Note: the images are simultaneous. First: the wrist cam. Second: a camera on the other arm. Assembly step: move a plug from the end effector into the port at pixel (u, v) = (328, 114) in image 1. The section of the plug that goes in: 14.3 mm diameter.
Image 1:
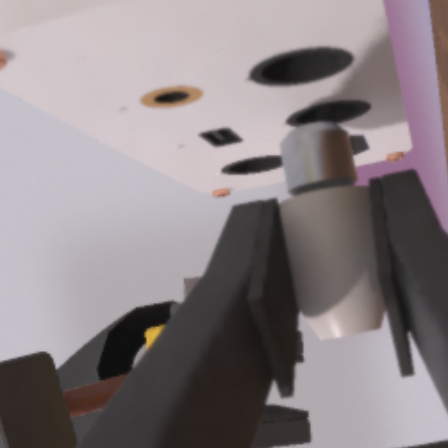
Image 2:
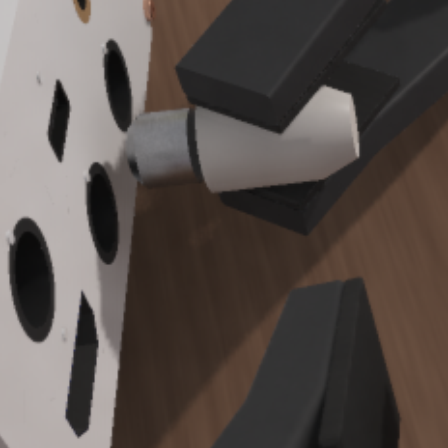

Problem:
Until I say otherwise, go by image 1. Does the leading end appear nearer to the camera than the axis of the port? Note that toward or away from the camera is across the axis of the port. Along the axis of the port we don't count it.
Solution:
yes
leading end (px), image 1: (312, 129)
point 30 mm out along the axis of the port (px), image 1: (354, 249)
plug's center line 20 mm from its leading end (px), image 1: (330, 226)
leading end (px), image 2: (133, 152)
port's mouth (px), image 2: (102, 213)
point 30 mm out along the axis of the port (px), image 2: (264, 191)
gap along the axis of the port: 5.7 mm
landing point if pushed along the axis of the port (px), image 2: (104, 156)
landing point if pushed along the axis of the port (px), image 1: (307, 103)

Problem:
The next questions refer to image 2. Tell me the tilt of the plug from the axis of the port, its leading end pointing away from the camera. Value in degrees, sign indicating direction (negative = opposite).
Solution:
+1
